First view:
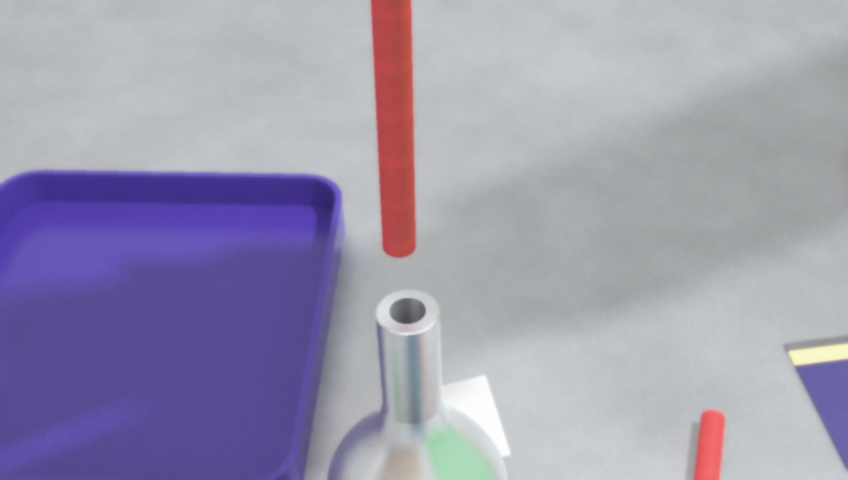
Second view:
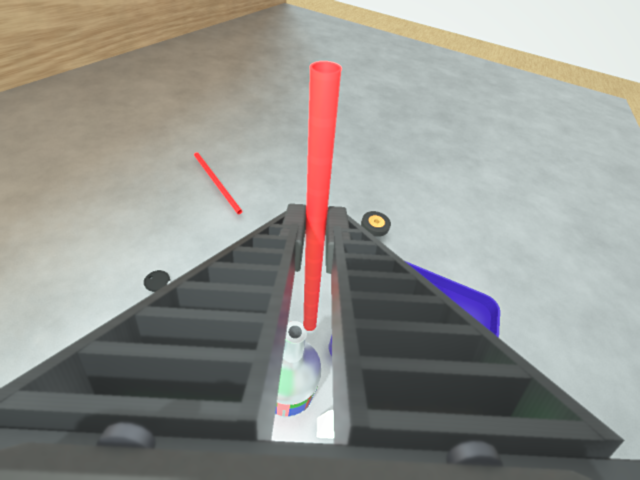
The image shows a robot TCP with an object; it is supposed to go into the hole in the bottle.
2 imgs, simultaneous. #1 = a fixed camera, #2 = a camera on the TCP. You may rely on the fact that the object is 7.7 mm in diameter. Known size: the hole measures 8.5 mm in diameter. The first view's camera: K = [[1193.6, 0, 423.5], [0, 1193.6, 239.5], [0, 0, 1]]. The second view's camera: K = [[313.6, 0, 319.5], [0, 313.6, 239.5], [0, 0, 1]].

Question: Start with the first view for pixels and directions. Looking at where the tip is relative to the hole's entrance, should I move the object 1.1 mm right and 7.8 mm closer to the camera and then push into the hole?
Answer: No. Swing the object's tail end 4° farther from the camera, pivoting on its tip. Then make that move, and guide it straight in.
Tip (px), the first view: (399, 245)
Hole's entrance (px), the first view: (407, 310)
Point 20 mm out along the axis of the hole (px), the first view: (404, 245)
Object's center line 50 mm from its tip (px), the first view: (393, 65)
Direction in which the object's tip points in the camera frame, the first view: [0.01, 0.71, 0.71]
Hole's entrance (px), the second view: (295, 331)
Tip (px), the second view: (309, 324)
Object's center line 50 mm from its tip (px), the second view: (312, 274)
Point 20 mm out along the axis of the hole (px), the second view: (297, 316)
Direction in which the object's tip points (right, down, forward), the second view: [-0.05, 0.66, 0.75]
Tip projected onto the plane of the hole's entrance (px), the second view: (307, 334)
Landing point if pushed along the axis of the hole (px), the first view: (401, 287)
